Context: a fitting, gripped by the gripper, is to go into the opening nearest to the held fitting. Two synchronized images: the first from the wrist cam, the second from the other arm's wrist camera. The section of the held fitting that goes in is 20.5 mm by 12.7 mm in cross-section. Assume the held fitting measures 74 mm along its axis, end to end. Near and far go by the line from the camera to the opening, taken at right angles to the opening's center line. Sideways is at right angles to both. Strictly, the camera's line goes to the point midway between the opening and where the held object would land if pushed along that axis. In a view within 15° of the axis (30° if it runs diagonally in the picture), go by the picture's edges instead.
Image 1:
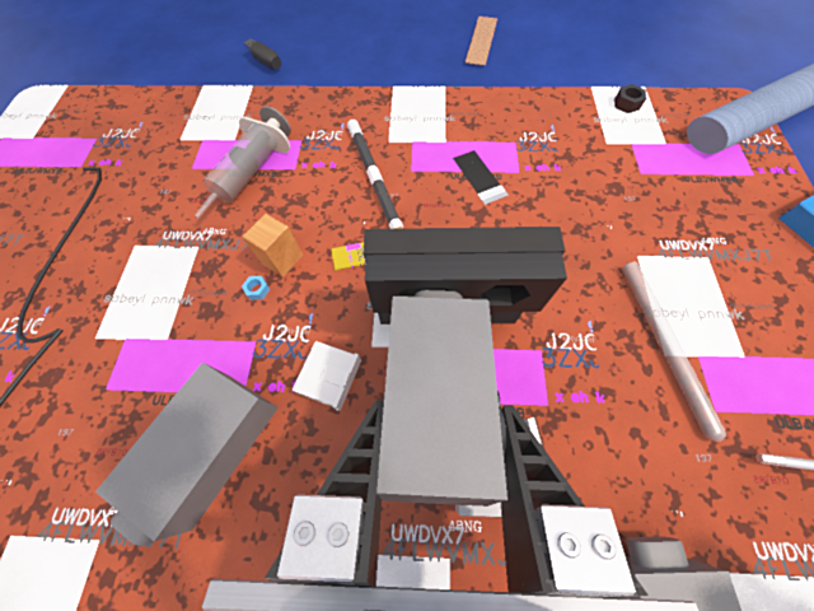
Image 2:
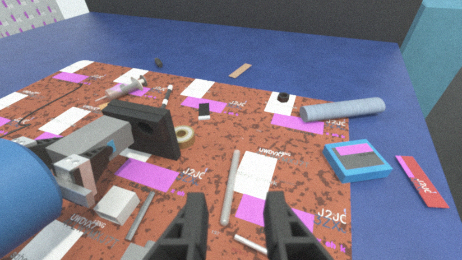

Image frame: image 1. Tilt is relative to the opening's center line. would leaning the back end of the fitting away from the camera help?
yes
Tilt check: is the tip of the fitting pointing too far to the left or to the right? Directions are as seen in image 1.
right
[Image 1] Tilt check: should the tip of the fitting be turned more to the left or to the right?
left
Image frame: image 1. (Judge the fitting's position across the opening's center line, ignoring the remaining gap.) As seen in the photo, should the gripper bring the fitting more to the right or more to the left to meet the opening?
It should bring it more to the left.
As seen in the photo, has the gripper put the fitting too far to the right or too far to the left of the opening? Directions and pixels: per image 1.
It has put it too far to the right.
